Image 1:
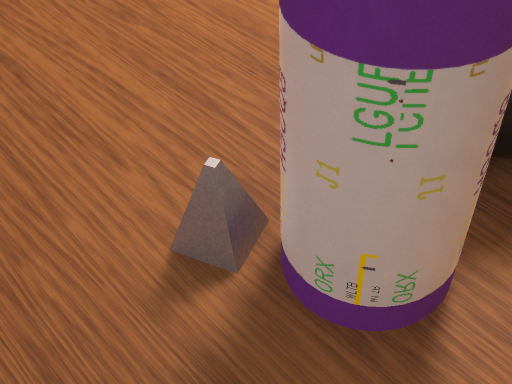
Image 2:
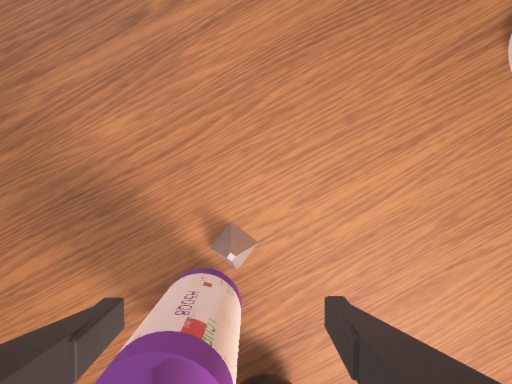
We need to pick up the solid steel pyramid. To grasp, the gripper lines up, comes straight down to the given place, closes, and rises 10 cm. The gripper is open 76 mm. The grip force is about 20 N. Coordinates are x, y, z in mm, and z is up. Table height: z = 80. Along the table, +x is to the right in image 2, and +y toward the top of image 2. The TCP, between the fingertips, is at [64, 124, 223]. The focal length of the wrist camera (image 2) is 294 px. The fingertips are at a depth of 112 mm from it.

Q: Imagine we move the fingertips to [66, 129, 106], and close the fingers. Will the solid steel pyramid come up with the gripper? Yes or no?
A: No

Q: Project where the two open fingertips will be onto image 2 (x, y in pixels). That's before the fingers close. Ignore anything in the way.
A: [192, 239] and [290, 239]

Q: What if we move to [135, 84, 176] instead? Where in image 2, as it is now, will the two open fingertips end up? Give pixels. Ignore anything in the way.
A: [293, 346] and [431, 345]

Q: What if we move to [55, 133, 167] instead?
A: [151, 254] and [284, 254]

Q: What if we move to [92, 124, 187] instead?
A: [210, 281] and [361, 281]

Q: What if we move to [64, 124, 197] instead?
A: [148, 288] and [310, 288]
